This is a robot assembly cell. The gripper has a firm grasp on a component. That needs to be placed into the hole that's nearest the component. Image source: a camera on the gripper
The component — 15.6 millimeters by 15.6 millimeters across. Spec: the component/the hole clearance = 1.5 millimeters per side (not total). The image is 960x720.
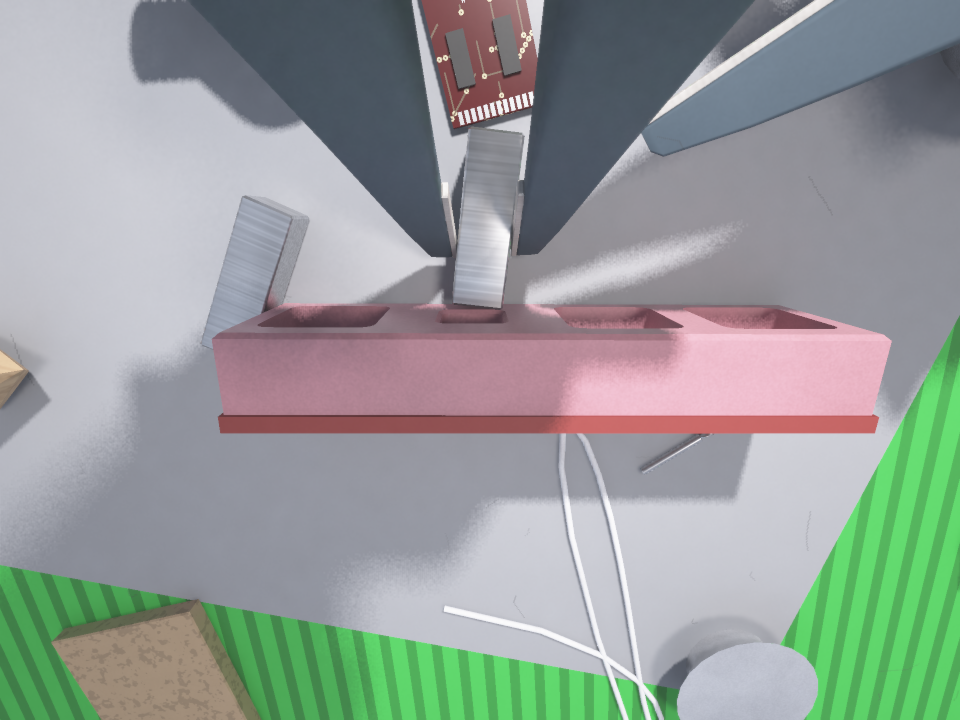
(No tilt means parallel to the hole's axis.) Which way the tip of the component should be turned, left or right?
It should be turned to the right.
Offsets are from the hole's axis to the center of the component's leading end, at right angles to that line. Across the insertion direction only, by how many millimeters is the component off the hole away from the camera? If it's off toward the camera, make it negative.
+11.2 mm
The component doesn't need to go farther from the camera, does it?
No, it doesn't.
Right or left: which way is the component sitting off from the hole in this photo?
right
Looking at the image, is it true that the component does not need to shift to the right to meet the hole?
Yes
